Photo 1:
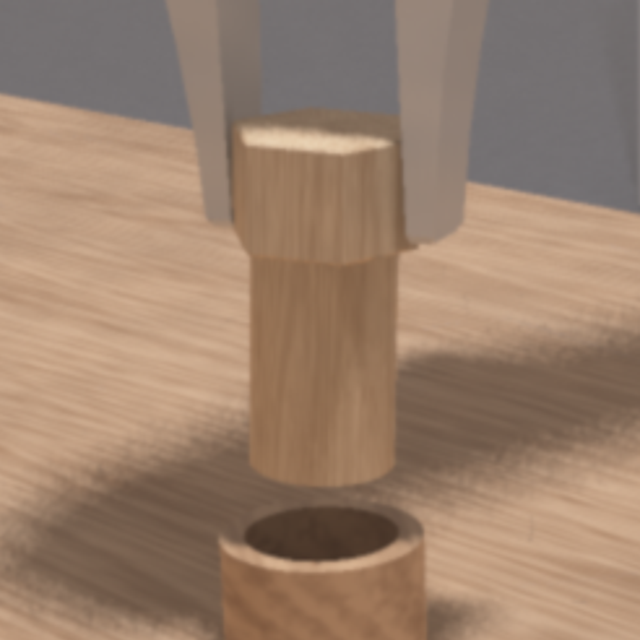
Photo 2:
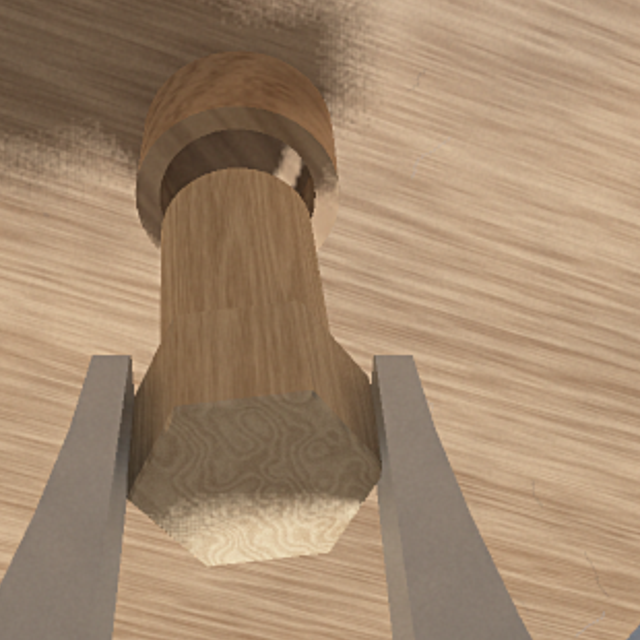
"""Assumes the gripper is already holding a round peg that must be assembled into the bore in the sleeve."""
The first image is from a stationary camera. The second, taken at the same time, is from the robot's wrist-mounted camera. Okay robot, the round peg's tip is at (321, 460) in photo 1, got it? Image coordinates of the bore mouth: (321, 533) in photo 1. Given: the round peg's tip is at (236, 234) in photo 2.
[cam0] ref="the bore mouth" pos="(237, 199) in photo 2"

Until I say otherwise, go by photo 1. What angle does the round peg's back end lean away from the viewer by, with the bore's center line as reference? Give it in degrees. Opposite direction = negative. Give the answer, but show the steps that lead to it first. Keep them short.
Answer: Tip at (321, 460)
50 mm back along its center line: (325, 191)
If it were straight, that would be at (311, 190)
The difference has a component of 1.5 px toward the viewer
At about 1.3 px/mm, that's 1.5 / 1.3 = 1.2 mm
Its back end leans asin(1.2 / 50) = 1° that way, so its tip points away from the viewer
So: -1
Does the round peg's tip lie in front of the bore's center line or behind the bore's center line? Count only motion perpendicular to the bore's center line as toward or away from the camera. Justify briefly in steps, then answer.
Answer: Photo 1: tip at (321, 460), bore at (321, 533)
Photo 2: tip at (236, 234), bore at (237, 199)
Let g be the gap along the axis, d the offset away from photo 1's camera, and s the offset to the right in photo 1
s ≈ 0.6 mm
In photo 1 it looks 13.1 mm out along the axis: 0.93 g + 0.36 d = 13.1
In photo 2 it looks 6.0 mm out along the axis: 0.52 g - 0.75 d - 0.42 s = 6.0
Solving: g = 13.6 mm, d = 1.1 mm
So: Behind
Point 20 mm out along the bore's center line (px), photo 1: (317, 429)
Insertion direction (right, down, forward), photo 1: [0.05, 0.96, 0.27]
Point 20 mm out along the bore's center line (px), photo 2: (236, 261)
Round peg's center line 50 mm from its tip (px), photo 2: (252, 428)
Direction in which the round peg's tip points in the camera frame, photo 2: [-0.05, -0.63, 0.78]
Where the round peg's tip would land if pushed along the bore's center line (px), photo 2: (237, 193)
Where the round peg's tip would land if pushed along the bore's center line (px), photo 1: (324, 531)
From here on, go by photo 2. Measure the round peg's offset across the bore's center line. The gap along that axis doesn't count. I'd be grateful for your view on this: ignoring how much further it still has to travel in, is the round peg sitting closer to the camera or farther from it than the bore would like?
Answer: closer
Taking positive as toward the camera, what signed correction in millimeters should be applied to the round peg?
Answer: -1.2 mm
